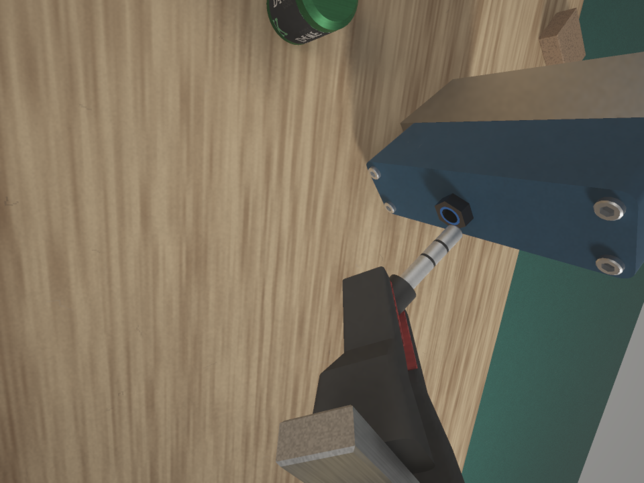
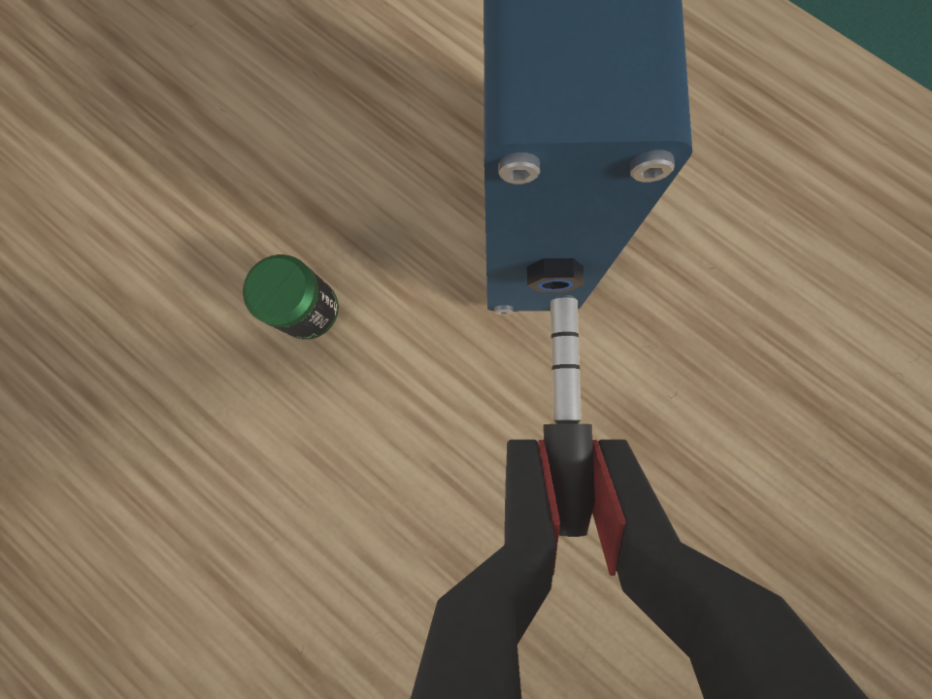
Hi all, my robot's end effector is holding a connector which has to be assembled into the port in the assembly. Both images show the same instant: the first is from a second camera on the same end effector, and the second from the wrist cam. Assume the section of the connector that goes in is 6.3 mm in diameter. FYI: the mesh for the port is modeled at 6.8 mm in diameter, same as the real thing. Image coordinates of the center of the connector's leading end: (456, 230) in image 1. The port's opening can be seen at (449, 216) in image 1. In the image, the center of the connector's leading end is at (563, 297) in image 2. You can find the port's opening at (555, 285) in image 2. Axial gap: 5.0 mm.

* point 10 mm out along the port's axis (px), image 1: (432, 232)
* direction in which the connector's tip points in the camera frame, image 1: [0.71, -0.65, 0.28]
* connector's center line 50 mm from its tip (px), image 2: (570, 515)
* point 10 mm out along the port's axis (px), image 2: (556, 324)
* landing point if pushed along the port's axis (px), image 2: (563, 277)
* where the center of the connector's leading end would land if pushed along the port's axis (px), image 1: (464, 221)

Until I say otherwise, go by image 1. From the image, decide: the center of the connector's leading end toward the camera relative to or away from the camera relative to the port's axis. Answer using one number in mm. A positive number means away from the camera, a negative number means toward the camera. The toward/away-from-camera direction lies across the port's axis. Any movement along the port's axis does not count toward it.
-4

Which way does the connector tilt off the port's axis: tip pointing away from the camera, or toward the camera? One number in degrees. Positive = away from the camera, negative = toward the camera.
1

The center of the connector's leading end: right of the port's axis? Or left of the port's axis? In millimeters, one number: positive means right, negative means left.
5

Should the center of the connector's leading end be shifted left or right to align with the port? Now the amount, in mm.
left, 5 mm
